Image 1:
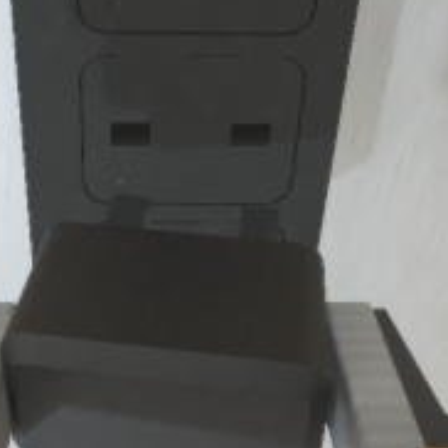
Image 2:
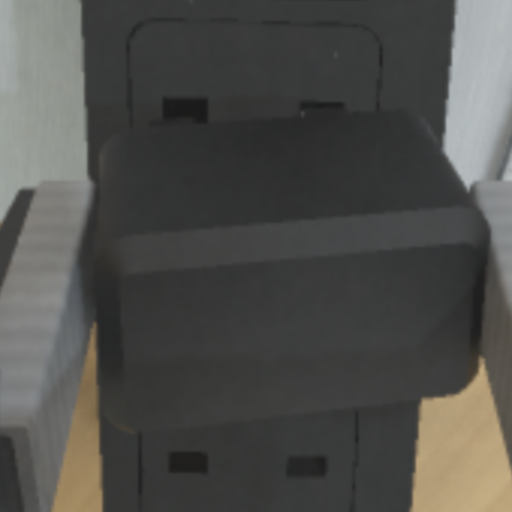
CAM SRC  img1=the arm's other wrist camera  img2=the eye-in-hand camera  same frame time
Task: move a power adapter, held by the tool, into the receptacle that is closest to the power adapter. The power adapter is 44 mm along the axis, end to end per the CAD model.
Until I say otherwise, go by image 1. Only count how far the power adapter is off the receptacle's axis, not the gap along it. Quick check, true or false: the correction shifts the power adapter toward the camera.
True

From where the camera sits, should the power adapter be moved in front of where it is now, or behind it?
in front

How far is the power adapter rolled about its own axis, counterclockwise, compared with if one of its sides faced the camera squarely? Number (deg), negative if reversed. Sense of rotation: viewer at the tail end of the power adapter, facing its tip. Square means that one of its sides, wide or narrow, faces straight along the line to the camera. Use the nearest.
6

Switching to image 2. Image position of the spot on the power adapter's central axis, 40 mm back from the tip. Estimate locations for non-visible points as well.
[294, 310]

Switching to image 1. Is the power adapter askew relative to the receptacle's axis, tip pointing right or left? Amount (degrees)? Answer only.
Right, 9°

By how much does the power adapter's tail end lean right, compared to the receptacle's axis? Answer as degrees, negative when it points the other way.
-9

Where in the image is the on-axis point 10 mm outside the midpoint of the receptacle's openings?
[193, 166]

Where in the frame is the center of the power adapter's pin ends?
[195, 208]

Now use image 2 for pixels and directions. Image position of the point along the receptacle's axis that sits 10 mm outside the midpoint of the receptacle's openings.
[250, 145]

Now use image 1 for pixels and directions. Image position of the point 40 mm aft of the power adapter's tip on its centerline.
[162, 404]

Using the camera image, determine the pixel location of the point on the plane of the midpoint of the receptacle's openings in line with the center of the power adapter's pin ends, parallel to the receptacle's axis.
[190, 161]

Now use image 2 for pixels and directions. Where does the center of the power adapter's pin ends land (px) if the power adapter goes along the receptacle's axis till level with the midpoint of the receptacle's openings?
[252, 80]

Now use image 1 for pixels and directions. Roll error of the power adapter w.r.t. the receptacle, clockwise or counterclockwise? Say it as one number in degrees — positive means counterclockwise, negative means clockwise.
1

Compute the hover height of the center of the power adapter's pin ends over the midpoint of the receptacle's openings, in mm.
14 mm

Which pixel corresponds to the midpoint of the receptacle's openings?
[190, 134]

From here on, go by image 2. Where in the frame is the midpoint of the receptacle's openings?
[253, 113]

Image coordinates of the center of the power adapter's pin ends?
[248, 123]
